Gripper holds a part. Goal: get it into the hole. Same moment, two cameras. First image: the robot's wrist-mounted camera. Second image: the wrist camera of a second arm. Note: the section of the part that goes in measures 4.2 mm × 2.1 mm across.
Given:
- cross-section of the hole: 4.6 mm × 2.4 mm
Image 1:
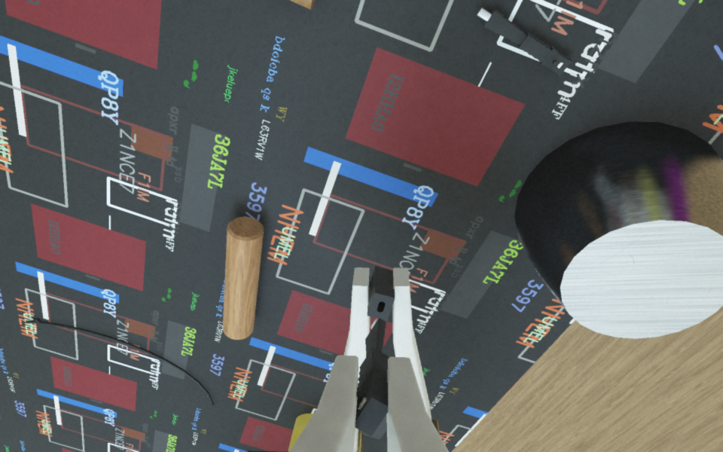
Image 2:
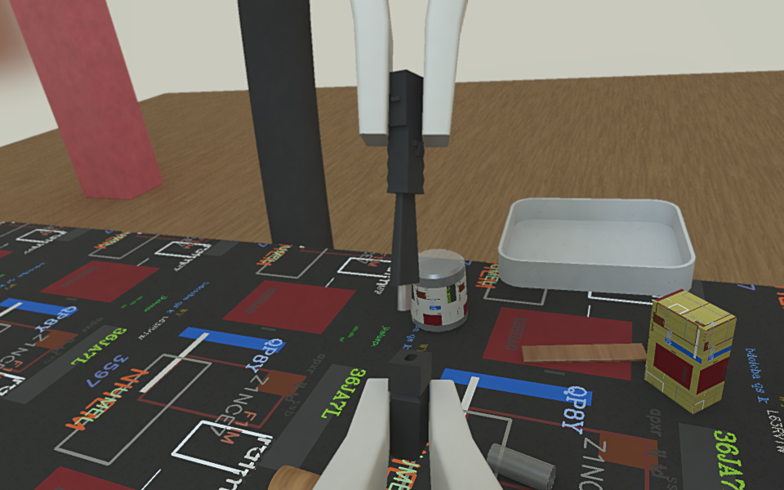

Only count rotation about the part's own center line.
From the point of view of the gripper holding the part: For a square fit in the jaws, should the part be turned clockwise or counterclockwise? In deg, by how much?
counterclockwise, 29 degrees
